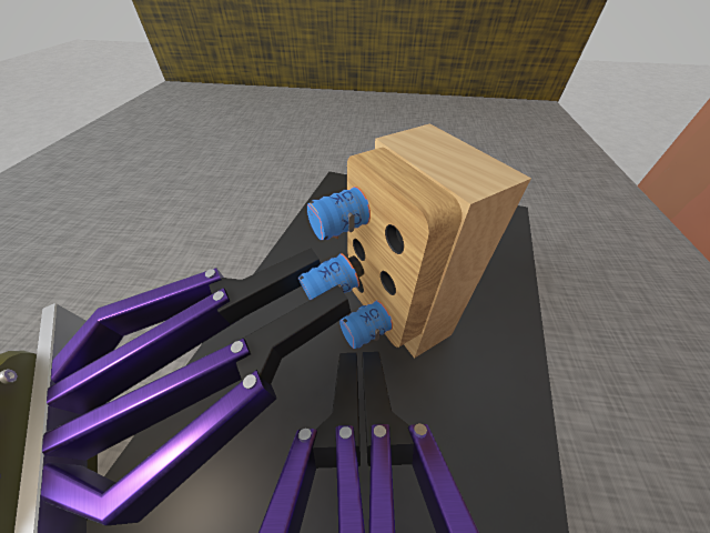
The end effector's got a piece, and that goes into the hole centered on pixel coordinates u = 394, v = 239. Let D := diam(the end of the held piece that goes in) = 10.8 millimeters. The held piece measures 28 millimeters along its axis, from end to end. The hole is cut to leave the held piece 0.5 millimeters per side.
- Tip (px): (358, 265)
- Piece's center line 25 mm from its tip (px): (313, 290)
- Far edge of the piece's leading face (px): (356, 265)
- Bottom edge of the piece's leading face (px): (363, 274)
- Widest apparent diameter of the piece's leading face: 21 px
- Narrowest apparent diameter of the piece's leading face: 6 px
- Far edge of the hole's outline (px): (387, 242)
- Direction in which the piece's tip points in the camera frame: [0.85, -0.47, 0.25]
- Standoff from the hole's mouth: 8.4 mm
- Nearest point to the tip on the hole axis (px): (377, 246)
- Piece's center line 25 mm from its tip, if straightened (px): (311, 285)
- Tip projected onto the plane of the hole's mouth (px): (373, 258)

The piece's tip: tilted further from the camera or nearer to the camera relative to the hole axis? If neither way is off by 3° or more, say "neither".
Nearer

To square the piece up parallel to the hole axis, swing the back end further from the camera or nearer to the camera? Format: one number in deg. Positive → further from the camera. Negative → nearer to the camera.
-6

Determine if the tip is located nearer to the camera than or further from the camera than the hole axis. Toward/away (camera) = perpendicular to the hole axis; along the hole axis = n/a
Further

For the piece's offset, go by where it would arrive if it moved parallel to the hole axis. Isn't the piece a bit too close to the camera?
No
